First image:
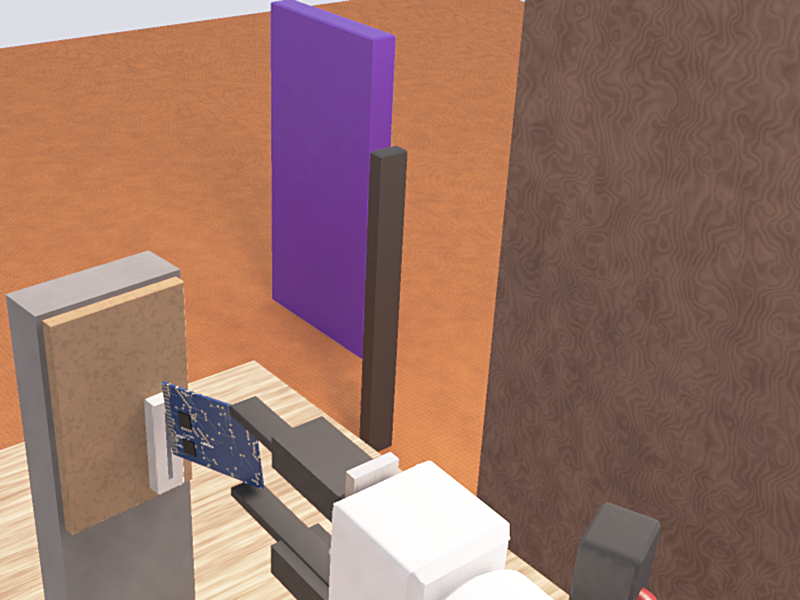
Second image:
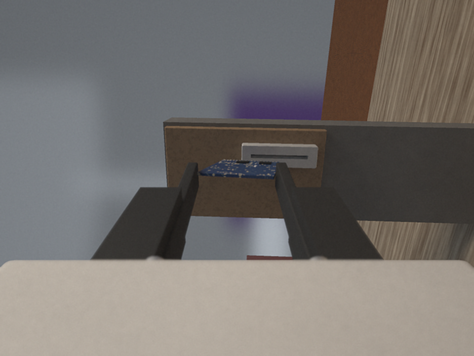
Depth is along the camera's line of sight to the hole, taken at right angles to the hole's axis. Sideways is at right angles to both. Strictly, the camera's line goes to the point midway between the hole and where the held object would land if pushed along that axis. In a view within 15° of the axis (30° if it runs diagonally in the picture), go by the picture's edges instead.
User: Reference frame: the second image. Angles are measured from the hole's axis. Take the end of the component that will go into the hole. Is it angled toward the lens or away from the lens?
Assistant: Away from the lens
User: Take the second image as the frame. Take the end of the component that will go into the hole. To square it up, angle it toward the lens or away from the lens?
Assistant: Toward the lens
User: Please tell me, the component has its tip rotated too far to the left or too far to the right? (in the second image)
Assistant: Too far to the right.
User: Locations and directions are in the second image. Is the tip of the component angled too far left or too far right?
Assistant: Too far right
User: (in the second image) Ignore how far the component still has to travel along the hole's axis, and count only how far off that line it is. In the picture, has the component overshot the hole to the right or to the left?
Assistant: It has overshot to the left.
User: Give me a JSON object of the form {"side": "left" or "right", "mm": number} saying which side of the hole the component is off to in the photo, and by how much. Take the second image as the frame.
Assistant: {"side": "left", "mm": 19}
